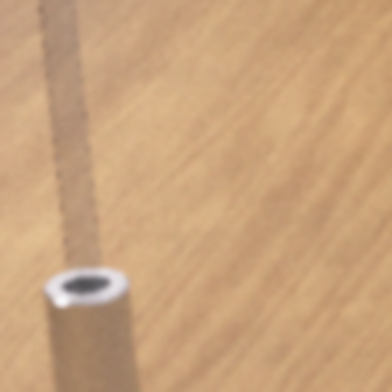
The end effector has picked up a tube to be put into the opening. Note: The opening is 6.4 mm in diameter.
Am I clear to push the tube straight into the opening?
Yes. It's lined up and straight, so guide it straight in.

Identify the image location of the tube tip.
[84, 264]

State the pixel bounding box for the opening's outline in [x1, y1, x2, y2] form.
[60, 274, 111, 294]

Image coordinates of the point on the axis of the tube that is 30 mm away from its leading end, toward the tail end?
[60, 37]

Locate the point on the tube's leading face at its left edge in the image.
[66, 266]

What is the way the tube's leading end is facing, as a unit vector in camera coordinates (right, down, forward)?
[0.16, 0.91, 0.38]

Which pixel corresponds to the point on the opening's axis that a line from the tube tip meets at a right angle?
[84, 264]

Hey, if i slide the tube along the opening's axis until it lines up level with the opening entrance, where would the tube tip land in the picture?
[86, 284]
